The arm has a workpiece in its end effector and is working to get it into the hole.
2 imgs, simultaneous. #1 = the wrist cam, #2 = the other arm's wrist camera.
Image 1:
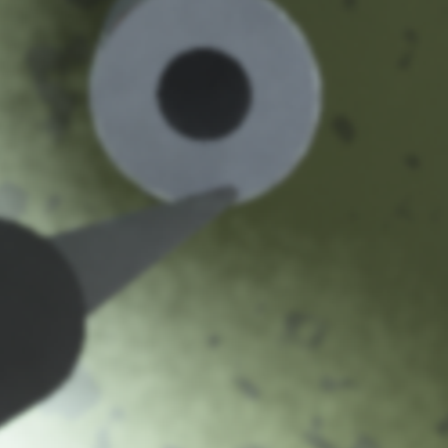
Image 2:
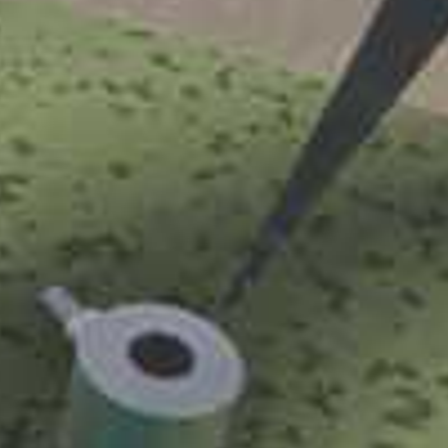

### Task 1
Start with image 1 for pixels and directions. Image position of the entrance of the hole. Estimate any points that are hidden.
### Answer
x=204, y=94
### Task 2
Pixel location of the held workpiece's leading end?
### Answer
x=229, y=193
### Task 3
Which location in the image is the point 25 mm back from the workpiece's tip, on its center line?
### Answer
x=139, y=239
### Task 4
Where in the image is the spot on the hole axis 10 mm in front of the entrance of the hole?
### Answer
x=207, y=104
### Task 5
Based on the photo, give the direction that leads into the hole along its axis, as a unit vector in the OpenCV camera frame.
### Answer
[0.16, 0.01, 0.99]
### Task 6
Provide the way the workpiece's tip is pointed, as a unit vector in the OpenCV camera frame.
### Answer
[0.44, -0.02, 0.90]
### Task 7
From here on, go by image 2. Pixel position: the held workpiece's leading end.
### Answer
x=226, y=307
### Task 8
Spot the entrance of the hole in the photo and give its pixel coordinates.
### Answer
x=161, y=355
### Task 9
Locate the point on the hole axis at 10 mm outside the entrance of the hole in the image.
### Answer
x=179, y=286
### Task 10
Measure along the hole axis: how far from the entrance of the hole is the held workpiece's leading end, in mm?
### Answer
4.6 mm
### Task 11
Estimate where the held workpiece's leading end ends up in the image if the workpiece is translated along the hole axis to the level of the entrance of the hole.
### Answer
x=217, y=337
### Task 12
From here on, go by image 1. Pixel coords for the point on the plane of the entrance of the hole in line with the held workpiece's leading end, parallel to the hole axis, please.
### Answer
x=227, y=187
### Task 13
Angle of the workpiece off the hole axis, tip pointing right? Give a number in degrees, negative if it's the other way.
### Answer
17.0
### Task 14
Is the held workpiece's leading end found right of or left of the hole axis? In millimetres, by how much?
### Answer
1.9 mm right
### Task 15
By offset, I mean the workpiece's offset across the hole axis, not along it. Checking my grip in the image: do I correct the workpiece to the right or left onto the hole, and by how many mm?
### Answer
Left, 1.9 mm
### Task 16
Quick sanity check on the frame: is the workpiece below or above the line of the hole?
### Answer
Below
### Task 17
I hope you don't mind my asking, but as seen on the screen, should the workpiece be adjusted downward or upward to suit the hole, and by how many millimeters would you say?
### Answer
Upward, 7.8 mm
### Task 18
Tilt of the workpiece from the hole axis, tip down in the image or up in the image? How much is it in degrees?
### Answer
1.5° up
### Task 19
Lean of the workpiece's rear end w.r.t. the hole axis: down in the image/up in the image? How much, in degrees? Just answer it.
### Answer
1.5° down
